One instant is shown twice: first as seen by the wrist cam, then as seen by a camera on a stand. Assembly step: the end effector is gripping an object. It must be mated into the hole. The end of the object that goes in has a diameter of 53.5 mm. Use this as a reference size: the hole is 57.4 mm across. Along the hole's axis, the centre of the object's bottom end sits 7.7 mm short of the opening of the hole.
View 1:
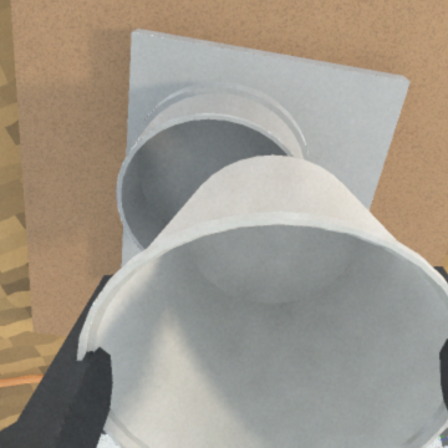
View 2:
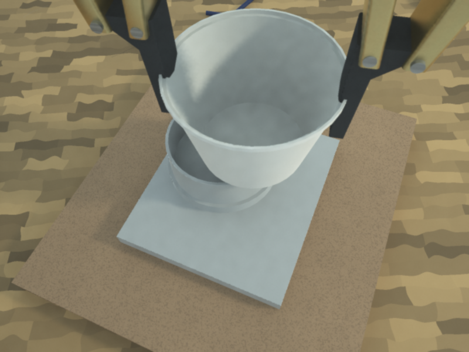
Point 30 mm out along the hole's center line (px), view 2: [217, 98]
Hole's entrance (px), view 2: [221, 136]
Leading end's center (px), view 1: [272, 235]

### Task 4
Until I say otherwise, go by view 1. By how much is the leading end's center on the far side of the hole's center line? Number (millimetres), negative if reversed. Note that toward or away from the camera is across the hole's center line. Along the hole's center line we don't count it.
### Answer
4.0

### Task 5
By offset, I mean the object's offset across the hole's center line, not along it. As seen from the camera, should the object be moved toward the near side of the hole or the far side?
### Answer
near
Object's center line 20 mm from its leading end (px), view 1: [273, 280]
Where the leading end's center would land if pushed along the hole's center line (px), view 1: [272, 221]
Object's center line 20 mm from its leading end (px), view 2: [253, 117]
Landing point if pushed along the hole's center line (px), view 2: [252, 151]
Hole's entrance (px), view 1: [213, 205]
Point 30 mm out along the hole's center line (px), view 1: [200, 268]
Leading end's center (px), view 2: [252, 142]
